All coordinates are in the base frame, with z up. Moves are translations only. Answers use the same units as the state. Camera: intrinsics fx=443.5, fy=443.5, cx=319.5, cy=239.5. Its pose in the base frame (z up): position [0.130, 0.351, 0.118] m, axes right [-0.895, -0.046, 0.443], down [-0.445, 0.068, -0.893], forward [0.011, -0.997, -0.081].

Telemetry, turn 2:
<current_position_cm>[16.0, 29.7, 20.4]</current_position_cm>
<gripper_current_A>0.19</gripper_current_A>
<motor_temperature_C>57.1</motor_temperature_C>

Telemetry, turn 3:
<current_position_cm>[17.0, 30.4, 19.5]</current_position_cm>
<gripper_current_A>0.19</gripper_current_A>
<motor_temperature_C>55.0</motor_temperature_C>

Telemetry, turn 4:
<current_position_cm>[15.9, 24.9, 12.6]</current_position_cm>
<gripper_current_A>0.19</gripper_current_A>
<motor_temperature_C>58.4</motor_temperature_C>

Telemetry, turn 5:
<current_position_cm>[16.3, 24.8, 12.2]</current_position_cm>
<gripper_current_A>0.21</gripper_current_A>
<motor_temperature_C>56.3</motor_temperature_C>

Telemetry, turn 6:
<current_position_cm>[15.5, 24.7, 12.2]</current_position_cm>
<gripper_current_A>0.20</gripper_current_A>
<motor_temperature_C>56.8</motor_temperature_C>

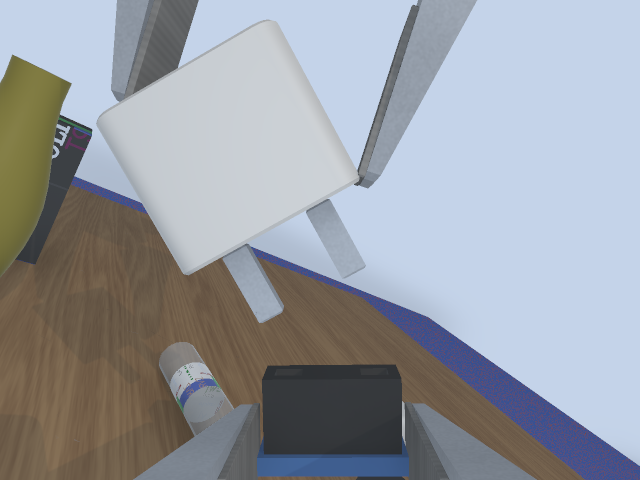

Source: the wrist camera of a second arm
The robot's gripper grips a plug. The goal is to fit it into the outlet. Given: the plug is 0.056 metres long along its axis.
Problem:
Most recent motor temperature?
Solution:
56.8 C
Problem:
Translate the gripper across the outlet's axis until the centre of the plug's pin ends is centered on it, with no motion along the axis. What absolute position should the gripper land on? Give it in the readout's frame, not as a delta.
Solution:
[15.2, 23.9, 12.4]
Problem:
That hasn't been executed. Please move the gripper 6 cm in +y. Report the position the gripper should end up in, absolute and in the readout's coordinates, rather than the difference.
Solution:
[15.5, 30.7, 12.2]
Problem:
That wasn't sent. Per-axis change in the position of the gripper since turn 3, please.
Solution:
[-1.5, -5.7, -7.3]
